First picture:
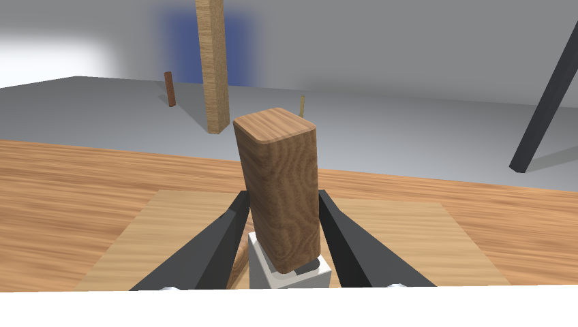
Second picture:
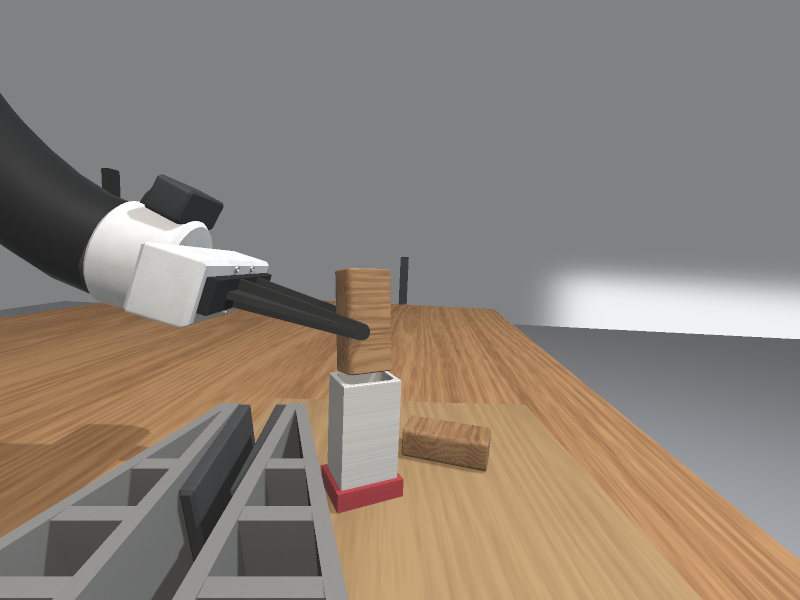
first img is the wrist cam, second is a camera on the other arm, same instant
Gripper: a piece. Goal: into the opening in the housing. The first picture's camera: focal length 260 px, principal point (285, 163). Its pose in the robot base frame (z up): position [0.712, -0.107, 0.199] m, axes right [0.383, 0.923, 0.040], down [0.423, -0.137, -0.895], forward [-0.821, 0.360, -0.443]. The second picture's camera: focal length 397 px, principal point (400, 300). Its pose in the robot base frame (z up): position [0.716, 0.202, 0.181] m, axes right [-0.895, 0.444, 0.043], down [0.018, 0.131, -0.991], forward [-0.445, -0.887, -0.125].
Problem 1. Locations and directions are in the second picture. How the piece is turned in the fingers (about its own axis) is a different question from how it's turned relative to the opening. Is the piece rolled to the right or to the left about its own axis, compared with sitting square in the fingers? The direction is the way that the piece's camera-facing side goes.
right
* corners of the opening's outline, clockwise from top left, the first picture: (254, 234), (295, 224), (323, 267), (275, 282)
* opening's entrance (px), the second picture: (364, 376)
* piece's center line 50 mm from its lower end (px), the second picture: (363, 302)
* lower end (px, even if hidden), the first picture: (286, 244)
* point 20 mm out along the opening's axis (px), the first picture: (288, 222)
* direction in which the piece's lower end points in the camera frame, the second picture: [0.02, 1.00, 0.00]
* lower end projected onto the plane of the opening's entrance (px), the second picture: (364, 376)
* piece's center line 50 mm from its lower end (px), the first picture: (277, 168)
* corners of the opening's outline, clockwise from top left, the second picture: (334, 373), (380, 368), (395, 379), (347, 385)
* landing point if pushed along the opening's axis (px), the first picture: (286, 250)
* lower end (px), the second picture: (364, 370)
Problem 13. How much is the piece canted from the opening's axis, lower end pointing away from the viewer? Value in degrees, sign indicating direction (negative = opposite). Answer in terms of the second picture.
-8
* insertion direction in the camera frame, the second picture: [-0.04, 0.99, 0.13]
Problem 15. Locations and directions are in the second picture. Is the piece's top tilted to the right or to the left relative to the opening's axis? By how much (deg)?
left, 3°
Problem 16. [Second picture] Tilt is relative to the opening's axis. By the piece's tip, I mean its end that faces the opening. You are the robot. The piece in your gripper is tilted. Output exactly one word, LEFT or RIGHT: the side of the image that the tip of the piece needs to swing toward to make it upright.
LEFT
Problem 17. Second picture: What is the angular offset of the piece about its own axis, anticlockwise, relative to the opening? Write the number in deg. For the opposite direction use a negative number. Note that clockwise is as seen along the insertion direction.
6
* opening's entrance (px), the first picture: (286, 249)
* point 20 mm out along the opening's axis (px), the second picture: (365, 349)
